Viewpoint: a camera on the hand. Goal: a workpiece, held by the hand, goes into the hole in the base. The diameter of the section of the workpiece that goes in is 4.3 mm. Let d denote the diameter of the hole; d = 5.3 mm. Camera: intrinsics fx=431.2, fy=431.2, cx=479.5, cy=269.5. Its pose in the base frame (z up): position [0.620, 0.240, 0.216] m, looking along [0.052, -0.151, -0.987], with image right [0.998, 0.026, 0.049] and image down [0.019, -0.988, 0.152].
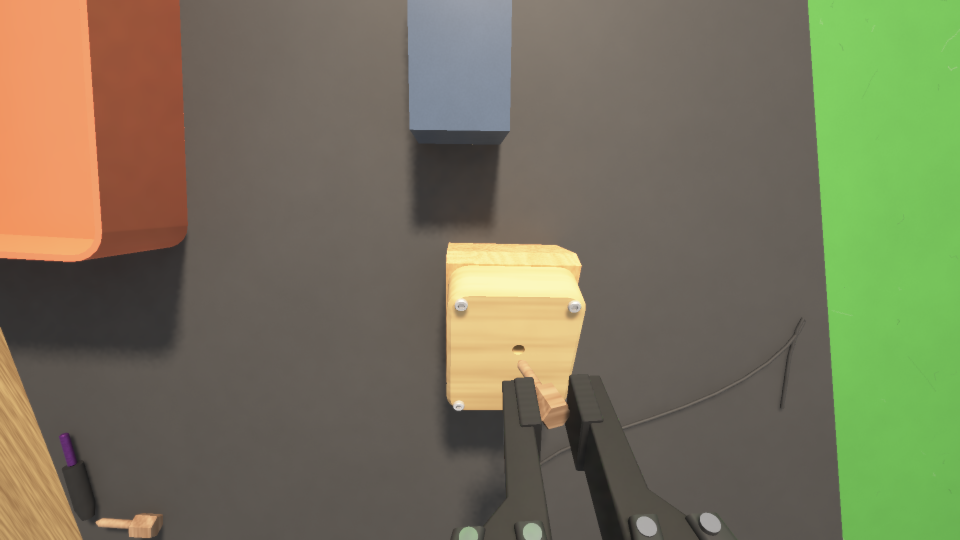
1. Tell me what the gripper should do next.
Swing the workpiece's rear end 18 deg left and 2 deg farther from the camera, pivoting on its tip. Then guide it straight in.
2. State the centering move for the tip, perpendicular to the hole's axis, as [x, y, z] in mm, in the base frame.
[0.3, 0.0, 0.0]
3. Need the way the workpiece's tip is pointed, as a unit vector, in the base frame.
[-0.29, 0.28, -0.91]
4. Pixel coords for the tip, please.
(519, 360)
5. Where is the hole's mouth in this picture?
(518, 349)
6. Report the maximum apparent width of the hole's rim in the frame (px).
13
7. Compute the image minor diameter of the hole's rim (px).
9
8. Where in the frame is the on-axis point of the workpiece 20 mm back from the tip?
(541, 394)
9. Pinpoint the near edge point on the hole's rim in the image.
(517, 345)
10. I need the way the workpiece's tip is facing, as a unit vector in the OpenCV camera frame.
[-0.33, -0.43, 0.84]
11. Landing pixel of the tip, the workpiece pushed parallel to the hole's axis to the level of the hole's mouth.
(517, 349)
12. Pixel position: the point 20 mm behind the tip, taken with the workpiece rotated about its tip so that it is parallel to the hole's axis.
(525, 400)
